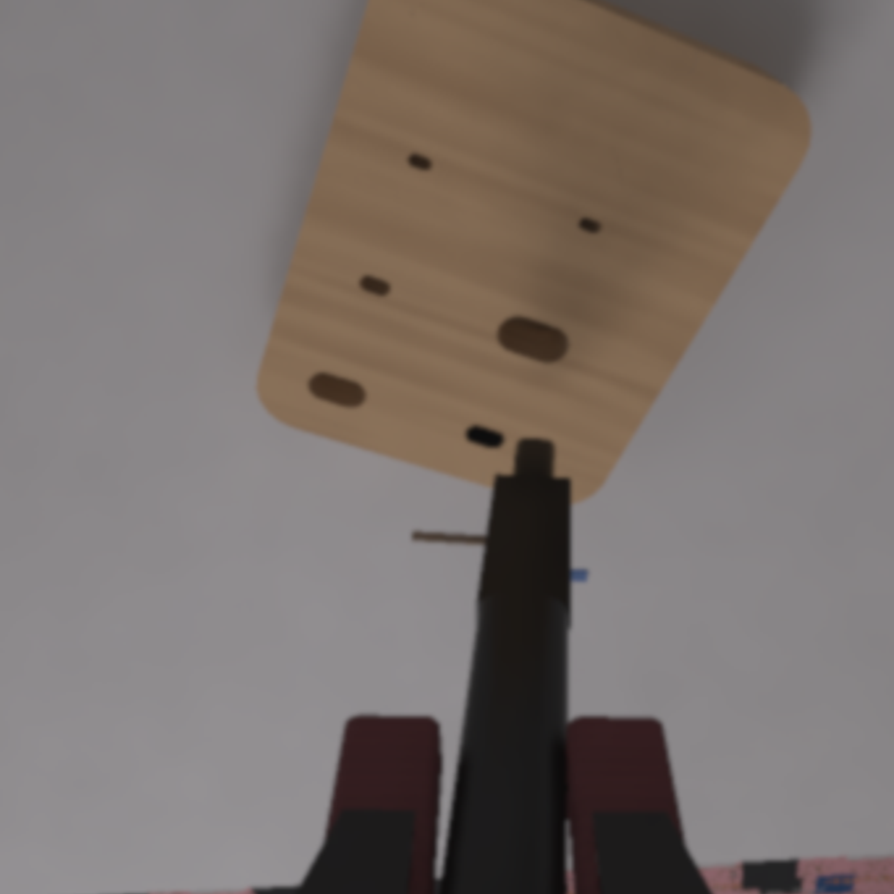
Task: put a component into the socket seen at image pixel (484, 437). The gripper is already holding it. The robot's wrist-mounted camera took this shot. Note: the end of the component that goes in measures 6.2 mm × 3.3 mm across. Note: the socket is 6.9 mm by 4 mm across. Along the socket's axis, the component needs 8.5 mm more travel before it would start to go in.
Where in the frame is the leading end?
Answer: [535, 446]
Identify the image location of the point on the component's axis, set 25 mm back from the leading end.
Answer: [527, 563]
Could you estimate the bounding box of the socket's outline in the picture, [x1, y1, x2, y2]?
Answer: [465, 425, 504, 448]
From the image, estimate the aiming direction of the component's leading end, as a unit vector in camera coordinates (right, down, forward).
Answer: [0.10, -0.42, 0.90]
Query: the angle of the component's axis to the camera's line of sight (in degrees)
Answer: 35°
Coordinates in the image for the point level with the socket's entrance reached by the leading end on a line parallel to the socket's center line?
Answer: [533, 412]
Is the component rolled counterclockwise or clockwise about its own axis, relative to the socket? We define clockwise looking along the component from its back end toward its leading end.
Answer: Counterclockwise
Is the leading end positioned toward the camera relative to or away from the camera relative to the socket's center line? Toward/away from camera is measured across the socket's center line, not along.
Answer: Toward
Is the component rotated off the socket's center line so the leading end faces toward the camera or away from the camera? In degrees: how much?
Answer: Away, 5°
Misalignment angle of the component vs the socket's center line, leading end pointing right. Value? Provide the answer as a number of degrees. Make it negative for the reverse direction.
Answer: 5
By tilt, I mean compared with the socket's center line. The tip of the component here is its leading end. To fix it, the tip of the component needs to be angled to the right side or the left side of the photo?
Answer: It needs to be angled to the left side.
